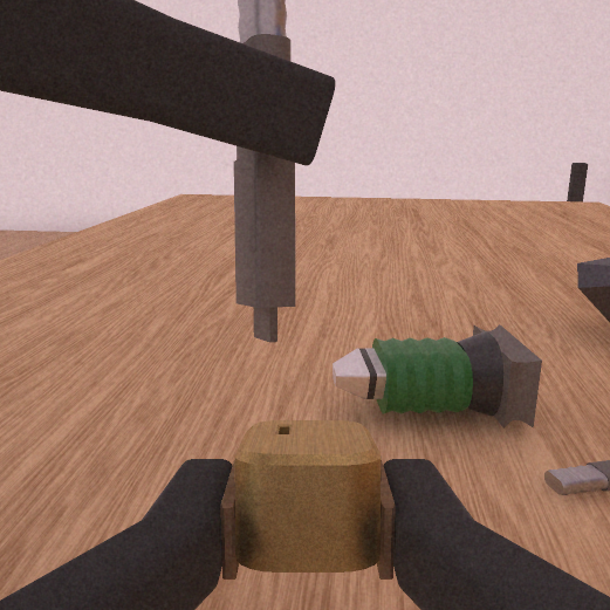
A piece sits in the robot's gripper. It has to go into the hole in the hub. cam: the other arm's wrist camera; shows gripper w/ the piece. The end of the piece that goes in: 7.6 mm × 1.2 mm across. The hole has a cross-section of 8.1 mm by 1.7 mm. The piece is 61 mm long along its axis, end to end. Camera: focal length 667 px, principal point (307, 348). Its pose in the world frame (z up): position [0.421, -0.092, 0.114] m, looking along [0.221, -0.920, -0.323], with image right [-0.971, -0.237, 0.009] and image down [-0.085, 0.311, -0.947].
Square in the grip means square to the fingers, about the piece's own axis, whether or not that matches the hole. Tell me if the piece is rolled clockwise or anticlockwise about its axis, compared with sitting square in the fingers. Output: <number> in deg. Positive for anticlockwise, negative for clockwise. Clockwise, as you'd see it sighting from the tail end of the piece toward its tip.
2
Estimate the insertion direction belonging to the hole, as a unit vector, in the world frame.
[-0.07, 0.25, -0.97]
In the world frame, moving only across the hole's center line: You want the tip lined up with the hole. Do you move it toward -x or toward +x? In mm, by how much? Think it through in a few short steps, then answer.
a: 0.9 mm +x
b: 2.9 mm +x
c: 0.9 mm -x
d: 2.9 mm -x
Move to the right ≈ 3.0 mm, along [-0.96, -0.28, 0.00]
Move further from the camera ≈ -0.2 mm, along [0.27, -0.93, -0.26]
x: 3.0 × -0.96 + -0.2 × 0.27 = -2.9 mm
Final answer: d
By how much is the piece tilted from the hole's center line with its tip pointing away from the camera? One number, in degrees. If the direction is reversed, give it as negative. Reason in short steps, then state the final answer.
If it were straight, the piece would be seen about 87° from end-on
It's seen about 83° from end-on
Its tail end leans 87 - 83 = 4° nearer to the camera, so its tip points further from the camera
Final answer: 4
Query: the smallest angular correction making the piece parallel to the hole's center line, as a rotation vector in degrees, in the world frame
[4, 1, 0]
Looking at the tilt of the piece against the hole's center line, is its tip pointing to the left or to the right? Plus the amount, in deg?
0 degrees
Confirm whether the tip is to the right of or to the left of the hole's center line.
Left
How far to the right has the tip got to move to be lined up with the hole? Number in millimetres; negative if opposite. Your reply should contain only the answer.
3.0
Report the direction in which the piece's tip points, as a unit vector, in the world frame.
[-0.05, 0.18, -0.98]
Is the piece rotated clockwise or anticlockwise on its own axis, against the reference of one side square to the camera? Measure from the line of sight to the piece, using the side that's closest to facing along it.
Anticlockwise
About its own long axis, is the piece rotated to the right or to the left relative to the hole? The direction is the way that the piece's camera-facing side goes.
Right
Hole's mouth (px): (284, 429)
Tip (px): (265, 339)
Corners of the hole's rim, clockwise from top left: (279, 424), (290, 424), (288, 433), (277, 433)
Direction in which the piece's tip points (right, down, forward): [0.00, 0.99, 0.14]
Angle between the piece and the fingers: 79 degrees
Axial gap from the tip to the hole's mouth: 14.6 mm
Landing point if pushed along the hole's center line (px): (265, 429)
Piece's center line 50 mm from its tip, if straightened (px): (264, 21)
